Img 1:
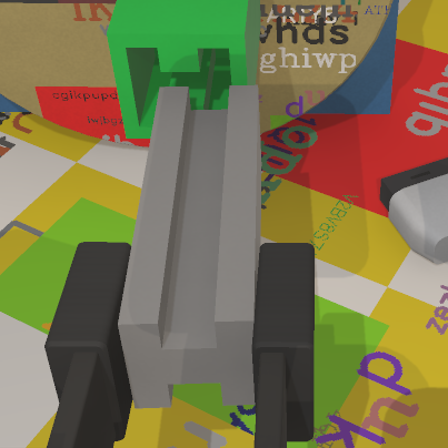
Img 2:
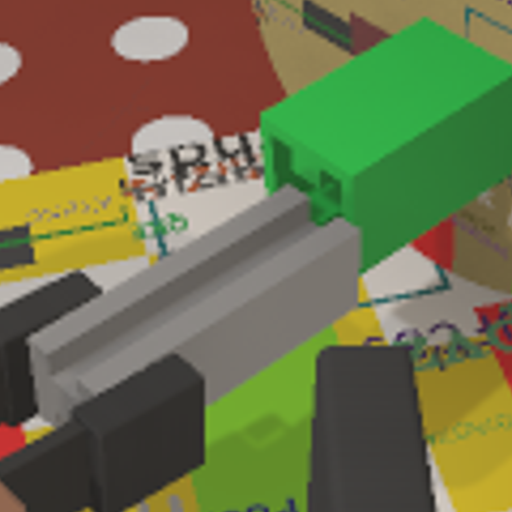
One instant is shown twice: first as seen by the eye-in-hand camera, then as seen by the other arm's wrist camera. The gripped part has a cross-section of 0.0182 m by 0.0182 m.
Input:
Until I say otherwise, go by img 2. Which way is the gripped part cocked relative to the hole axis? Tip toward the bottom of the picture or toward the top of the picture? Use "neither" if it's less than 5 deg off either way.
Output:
neither
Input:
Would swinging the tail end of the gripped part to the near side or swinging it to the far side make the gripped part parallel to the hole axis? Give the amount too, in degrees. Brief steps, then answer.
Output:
If it were straight, the gripped part would be seen about 62° from end-on
It's seen about 57° from end-on
Its tail end leans 62 - 57 = 5° to the near side, so its tip points to the far side
So: Far side, 5 deg
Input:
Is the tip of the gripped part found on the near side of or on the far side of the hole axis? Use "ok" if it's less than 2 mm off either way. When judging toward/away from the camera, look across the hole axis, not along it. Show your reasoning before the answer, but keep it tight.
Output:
Img 2: tip at (323, 245), hole at (307, 197)
Img 1: tip at (212, 126), hole at (182, 89)
Let g be the gap along the axis, d the offset away from img 2's camera, and s the offset downward in img 2
s ≈ 9.0 mm
In img 2 it looks 2.3 mm out along the axis: 0.88 g + 0.48 d - 0.01 s = 2.3
In img 1 it looks 6.9 mm across the axis (right is positive): -0.44 d + 0.9 s = 6.9
Solving: g = 1.2 mm, d = 2.7 mm
So: Far side
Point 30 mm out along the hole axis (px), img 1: (161, 201)
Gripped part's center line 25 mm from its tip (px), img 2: (221, 309)
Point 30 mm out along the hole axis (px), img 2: (178, 278)
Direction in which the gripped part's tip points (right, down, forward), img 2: [0.75, -0.45, 0.49]
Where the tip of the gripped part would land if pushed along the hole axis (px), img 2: (328, 242)
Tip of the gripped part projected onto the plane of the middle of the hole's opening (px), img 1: (213, 121)
